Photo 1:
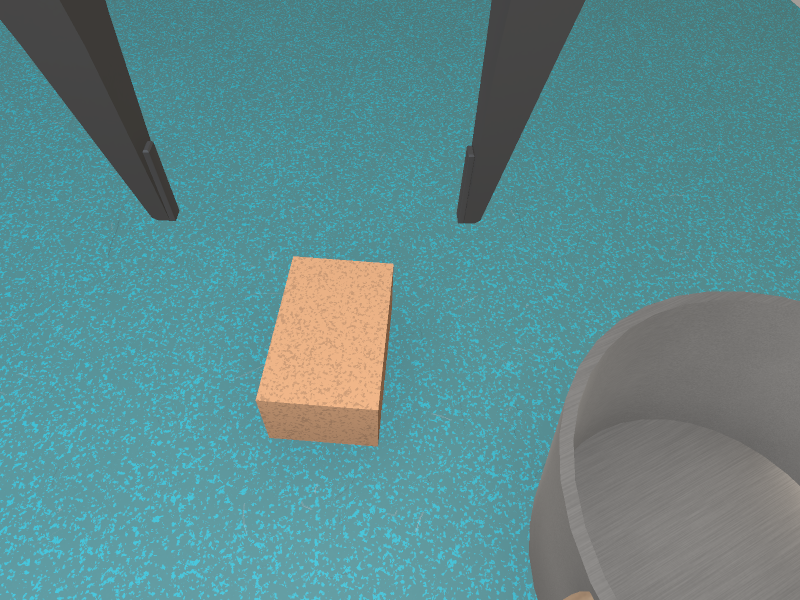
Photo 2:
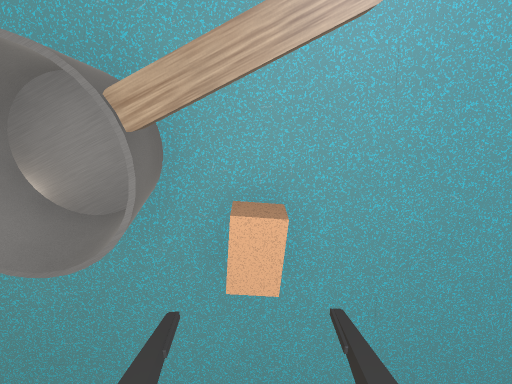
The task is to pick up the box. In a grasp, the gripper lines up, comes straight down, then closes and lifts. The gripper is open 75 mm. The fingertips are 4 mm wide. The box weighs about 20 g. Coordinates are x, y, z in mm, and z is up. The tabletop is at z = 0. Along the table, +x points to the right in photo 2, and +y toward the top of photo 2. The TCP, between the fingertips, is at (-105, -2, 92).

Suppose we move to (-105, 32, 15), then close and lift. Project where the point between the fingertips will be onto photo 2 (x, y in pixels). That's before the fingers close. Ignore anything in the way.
(252, 198)

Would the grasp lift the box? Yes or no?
No
